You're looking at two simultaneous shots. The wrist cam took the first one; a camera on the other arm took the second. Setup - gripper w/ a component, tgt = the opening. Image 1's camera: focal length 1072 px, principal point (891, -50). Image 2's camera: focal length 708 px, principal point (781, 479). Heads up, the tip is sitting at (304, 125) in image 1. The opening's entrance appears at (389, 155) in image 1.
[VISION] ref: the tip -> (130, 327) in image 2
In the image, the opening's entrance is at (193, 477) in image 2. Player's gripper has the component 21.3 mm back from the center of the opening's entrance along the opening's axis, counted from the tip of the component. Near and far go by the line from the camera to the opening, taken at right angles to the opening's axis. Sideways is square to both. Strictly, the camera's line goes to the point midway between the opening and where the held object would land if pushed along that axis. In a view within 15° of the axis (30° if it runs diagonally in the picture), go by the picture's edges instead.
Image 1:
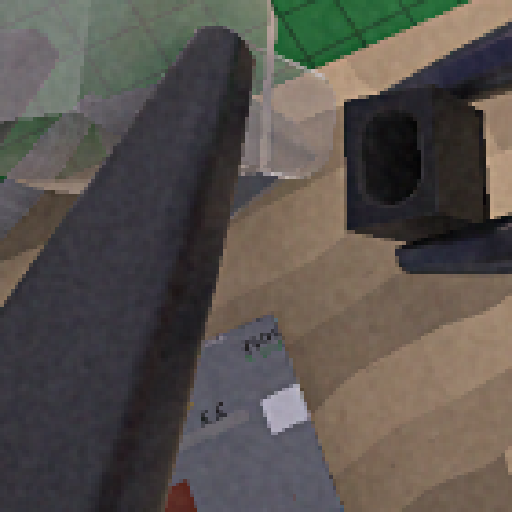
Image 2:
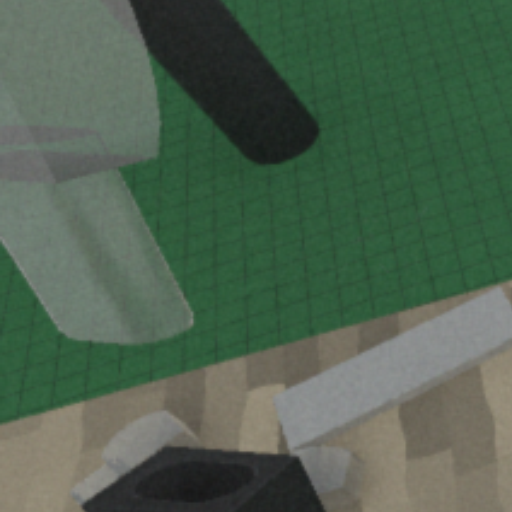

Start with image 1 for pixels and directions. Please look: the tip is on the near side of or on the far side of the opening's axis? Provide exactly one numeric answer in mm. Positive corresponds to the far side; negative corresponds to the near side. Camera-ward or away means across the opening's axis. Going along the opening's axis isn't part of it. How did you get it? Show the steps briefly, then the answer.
Image 1: tip at (304, 125), opening at (389, 155)
Image 2: tip at (130, 327), opening at (193, 477)
Let g be the gap along the axis, d the offset away from image 1's camera, and s the offset downward in image 1
s ≈ 0.1 mm
In image 1 it looks 11.7 mm out along the axis: 0.45 g + 0.89 d = 11.7
In image 2 it looks 19.1 mm out along the axis: 0.89 g + 0.07 d + 0.46 s = 19.1
Solving: g = 21.2 mm, d = 2.4 mm
So: 2.4
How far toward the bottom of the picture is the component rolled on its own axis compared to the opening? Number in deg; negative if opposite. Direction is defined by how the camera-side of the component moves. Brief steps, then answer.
Across its tip, its midline runs from (301, 176) to (306, 76)
Matched to the opening, that would run from (304, 176) to (304, 76)
So it's rolled about 3° toward the bottom of the picture
So: 3
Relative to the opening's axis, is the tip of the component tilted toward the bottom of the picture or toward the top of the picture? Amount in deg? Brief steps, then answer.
Tip at (304, 125)
30 mm back along its center line: (163, 75)
If it were straight, that would be at (163, 75)
The difference has a component of 0.0 px toward the top of the picture
At about 9.62 px/mm, that's 0.0 / 9.62 = 0.0 mm
Its rear end leans asin(0.0 / 30) = 0° that way
So: 0°
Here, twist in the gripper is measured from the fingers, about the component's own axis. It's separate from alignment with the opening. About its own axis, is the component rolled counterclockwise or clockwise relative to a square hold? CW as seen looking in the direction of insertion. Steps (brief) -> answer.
Across its tip, its midline runs from (301, 176) to (306, 76)
Square in the fingers, that would run from (295, 177) to (312, 76)
So it's rolled about 7° counterclockwise
So: counterclockwise
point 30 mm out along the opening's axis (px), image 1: (286, 118)
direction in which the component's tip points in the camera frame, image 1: [0.01, 0.34, 0.94]
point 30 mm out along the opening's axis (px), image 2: (64, 262)
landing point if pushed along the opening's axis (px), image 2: (212, 469)
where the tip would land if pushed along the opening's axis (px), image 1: (375, 151)
